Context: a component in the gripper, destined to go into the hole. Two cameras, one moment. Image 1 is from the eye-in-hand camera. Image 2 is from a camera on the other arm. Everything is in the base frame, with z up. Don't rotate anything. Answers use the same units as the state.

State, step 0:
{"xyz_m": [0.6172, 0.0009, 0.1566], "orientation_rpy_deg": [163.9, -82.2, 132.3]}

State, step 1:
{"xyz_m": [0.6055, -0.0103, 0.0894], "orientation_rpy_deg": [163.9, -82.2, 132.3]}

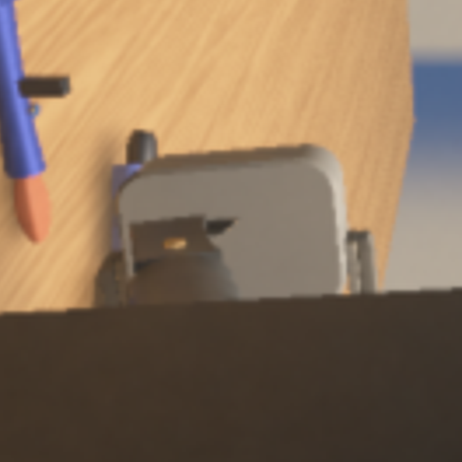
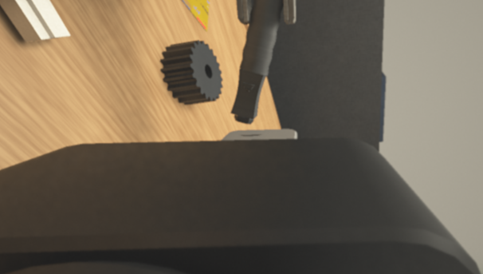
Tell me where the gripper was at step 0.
[0.6172, 0.0009, 0.1566]

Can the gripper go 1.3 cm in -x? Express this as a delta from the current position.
[-0.0130, 0.0000, 0.0000]
